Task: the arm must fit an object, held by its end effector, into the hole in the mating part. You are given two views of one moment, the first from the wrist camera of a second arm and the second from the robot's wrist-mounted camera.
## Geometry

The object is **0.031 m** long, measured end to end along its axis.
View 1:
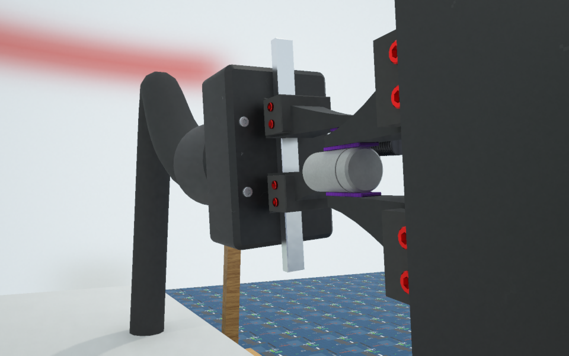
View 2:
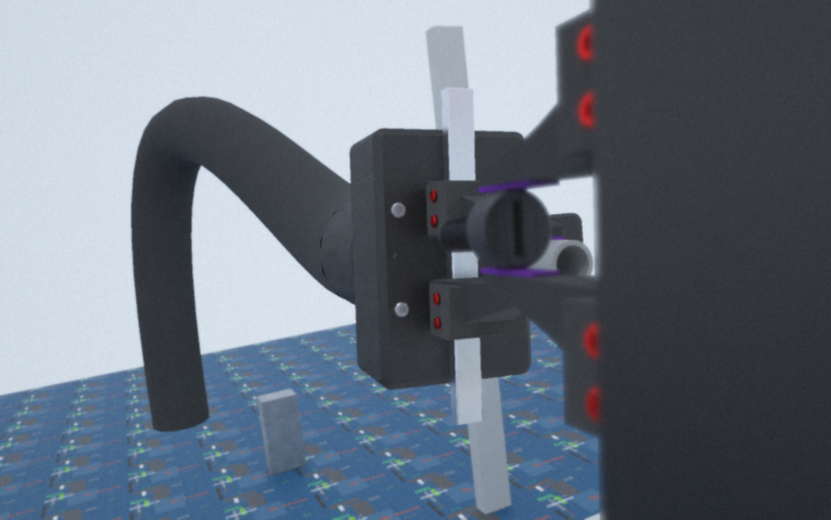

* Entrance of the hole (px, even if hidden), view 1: (319, 171)
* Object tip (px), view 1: (400, 144)
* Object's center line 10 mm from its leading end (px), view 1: (382, 145)
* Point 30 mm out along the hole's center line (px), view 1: (280, 174)
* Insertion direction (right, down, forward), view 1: [0.42, -0.01, -0.91]
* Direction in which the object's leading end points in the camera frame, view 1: [0.41, 0.02, -0.91]
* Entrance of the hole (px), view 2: (572, 264)
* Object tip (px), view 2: (453, 235)
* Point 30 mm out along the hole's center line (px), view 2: (656, 269)
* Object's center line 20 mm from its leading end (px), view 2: (490, 231)
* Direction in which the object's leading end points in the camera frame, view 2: [-0.32, 0.01, 0.95]
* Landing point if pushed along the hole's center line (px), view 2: (452, 235)
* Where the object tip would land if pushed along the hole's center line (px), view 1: (400, 143)
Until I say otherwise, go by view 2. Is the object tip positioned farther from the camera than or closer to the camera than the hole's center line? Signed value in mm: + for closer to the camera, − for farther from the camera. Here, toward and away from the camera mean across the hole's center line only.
32.8
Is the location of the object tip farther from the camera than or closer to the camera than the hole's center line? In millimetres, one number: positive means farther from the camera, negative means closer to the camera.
-32.8
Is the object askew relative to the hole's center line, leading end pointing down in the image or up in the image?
Down
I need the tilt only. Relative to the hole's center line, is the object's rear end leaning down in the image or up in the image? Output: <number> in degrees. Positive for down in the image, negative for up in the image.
-2
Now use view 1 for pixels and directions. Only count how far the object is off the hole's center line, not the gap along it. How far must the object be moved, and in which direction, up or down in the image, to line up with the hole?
6.5 mm down
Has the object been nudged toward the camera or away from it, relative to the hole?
Away from it
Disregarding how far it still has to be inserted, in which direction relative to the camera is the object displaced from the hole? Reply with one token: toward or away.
away
